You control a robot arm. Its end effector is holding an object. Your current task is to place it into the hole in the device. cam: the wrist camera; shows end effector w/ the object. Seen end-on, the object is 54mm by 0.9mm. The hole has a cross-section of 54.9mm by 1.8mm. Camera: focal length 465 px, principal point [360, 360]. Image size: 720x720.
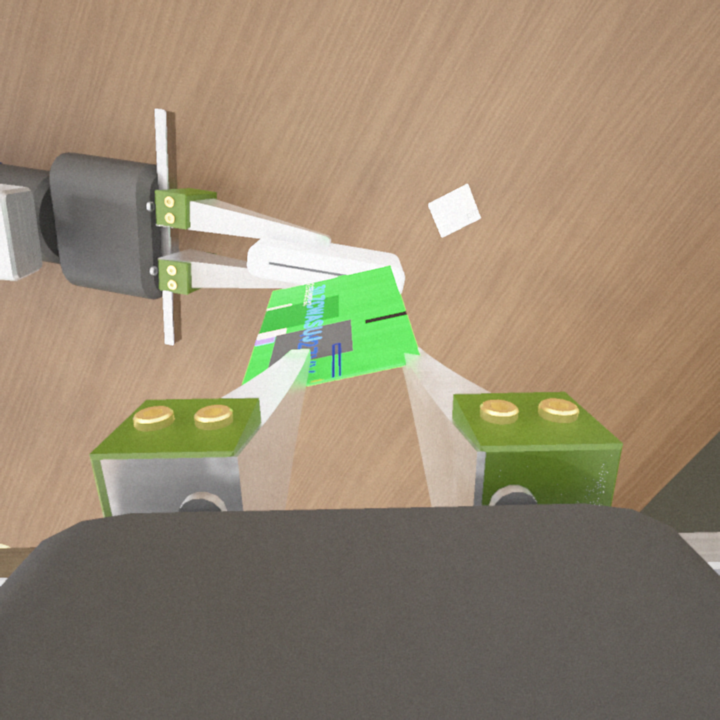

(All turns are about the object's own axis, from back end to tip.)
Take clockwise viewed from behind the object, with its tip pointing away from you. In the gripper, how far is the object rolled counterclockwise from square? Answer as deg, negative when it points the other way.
+12

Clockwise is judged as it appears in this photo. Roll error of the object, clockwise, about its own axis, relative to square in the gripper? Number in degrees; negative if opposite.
-12
